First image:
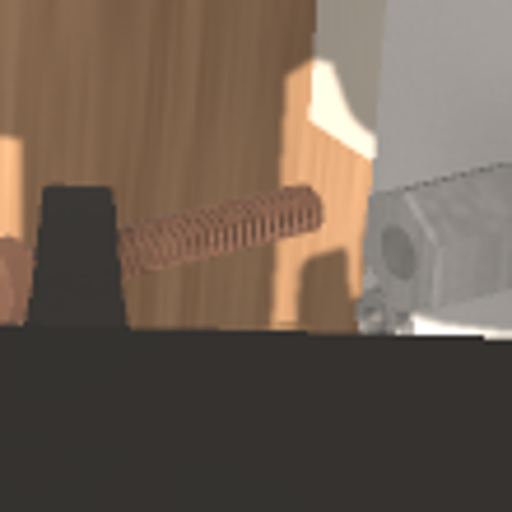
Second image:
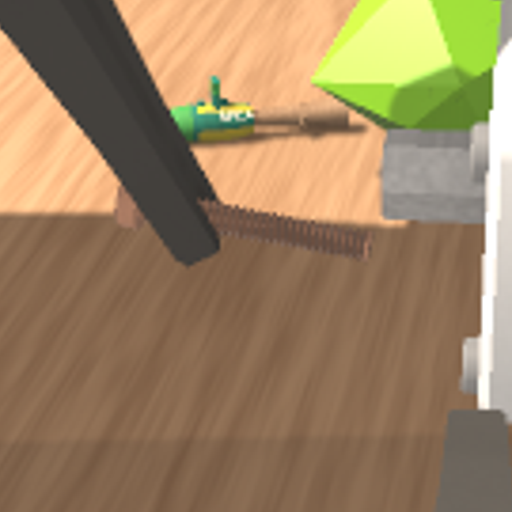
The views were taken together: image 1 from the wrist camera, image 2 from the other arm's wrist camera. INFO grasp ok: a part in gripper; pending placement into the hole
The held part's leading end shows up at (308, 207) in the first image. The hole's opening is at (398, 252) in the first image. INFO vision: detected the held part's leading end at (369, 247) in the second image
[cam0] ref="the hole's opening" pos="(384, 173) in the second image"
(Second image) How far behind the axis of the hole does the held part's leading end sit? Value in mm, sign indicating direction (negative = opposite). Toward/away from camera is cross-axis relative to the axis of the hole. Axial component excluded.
+3.7
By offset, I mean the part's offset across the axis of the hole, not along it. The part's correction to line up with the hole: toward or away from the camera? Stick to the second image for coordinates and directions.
Toward
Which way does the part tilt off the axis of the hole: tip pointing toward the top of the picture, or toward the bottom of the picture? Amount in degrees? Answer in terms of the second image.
8° down
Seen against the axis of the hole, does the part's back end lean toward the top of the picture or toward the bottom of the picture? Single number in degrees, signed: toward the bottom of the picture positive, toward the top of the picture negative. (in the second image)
-8
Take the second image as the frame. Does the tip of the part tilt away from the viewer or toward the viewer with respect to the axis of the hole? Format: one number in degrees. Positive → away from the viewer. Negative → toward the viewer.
-1
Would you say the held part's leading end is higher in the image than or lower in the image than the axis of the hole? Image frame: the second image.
lower
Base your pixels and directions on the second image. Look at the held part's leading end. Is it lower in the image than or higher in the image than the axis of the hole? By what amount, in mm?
8.5 mm lower
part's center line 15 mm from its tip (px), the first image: (157, 243)
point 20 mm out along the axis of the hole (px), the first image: (167, 312)
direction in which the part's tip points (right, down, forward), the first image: [0.86, -0.14, 0.49]
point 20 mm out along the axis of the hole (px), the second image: (212, 166)
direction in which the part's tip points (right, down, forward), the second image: [0.97, 0.19, -0.12]
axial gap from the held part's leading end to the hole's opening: 1.6 mm
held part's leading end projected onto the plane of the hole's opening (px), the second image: (383, 247)
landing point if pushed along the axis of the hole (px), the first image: (325, 203)
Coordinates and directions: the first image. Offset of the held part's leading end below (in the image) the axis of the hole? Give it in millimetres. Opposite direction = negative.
-5.0
